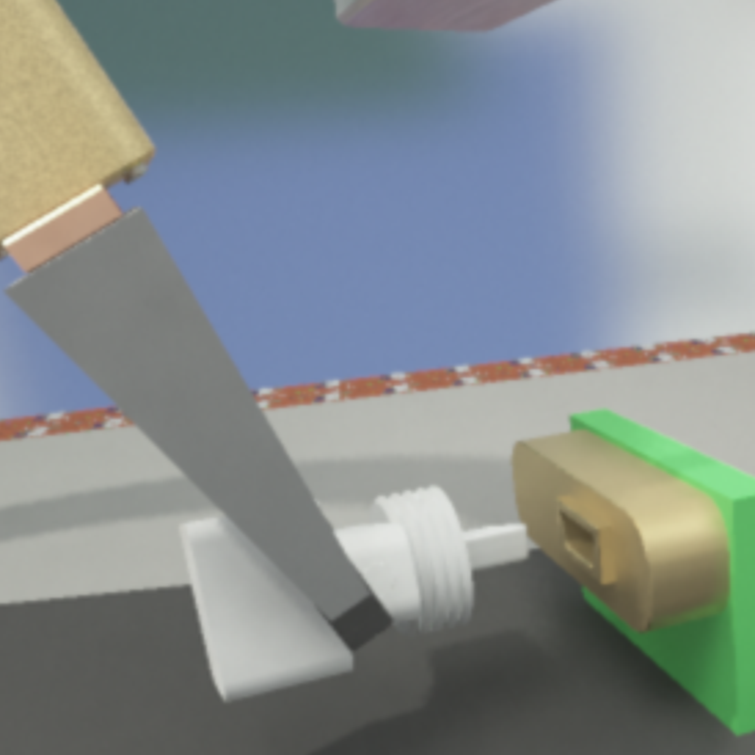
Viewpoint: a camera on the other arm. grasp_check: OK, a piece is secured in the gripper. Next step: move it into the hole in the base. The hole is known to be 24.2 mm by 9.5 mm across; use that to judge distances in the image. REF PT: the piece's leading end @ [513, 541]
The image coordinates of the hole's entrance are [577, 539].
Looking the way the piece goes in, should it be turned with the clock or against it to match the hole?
With it
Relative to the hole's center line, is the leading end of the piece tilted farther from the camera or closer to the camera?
farther
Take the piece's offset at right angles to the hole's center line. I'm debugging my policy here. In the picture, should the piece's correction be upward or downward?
Downward
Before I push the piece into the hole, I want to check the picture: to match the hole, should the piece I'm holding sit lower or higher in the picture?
lower
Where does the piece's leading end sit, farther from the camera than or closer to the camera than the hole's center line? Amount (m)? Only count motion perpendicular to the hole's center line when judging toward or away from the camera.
Unclear from this view: somewhere between 0.003 m closer and 0.007 m farther. I'd look again from closer, or from another side.
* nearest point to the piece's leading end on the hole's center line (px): [514, 553]
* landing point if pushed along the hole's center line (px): [576, 528]
